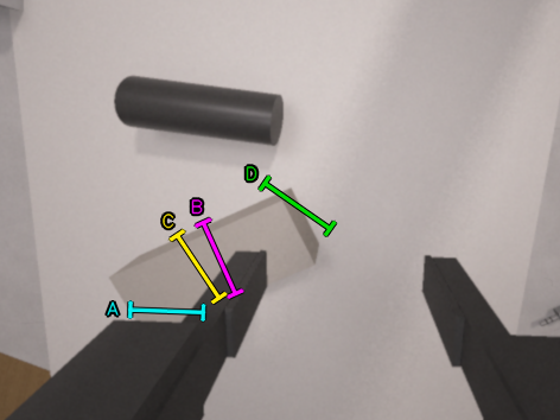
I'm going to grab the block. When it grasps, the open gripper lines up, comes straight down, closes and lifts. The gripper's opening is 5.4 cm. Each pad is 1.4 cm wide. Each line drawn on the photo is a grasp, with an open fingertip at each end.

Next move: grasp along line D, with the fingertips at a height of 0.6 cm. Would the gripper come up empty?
Yes
